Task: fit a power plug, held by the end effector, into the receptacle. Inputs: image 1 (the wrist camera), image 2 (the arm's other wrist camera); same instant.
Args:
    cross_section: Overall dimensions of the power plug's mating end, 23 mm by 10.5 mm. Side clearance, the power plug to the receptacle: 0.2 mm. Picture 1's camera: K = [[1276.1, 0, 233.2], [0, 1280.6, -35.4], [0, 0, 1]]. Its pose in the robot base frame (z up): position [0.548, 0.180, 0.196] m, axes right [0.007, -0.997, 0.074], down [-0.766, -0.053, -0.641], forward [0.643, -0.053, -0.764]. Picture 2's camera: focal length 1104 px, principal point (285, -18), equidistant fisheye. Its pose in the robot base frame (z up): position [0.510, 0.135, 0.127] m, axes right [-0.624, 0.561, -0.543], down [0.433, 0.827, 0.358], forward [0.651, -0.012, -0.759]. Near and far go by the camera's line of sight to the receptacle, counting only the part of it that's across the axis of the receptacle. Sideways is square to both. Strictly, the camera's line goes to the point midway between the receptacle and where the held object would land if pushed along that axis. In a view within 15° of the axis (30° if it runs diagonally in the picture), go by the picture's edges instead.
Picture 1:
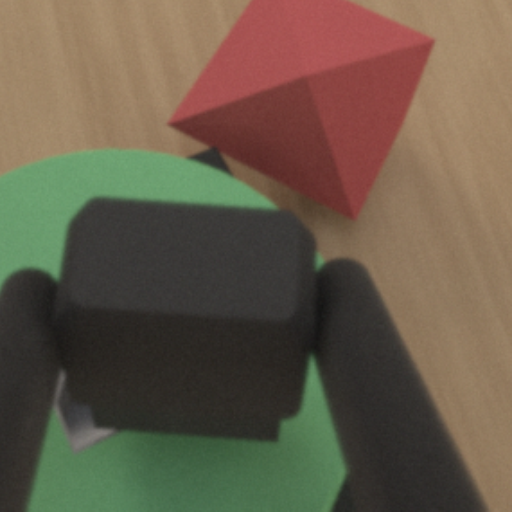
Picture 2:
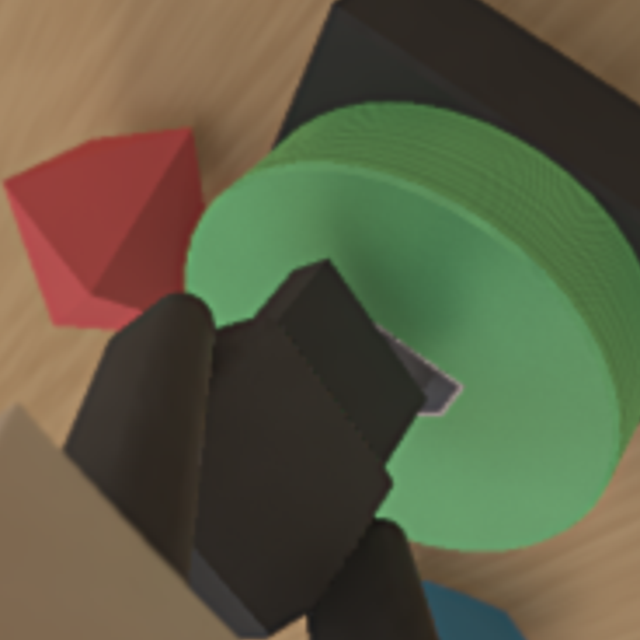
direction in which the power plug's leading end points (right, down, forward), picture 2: [0.49, -0.39, 0.78]
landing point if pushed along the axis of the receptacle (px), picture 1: (187, 411)

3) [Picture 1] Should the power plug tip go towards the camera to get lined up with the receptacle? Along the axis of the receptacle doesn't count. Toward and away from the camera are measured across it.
no

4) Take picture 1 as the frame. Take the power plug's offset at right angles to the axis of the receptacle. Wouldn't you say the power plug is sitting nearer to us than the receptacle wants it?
Yes

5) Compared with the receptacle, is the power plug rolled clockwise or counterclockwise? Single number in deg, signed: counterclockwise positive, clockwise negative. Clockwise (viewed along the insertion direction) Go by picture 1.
-31
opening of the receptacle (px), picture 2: (372, 356)
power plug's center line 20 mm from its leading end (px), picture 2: (270, 443)
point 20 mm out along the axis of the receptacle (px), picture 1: (145, 306)
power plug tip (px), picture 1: (189, 394)
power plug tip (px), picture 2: (350, 337)

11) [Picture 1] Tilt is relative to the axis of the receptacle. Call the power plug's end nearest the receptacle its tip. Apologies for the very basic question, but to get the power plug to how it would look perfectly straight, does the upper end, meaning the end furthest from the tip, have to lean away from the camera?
Yes
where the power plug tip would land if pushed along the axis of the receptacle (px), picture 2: (372, 311)

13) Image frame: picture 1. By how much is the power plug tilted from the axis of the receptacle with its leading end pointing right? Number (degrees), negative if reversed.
+3
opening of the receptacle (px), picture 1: (141, 372)

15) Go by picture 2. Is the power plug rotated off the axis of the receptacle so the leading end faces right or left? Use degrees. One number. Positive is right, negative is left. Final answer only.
-4

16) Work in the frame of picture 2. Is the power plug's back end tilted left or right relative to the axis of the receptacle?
right
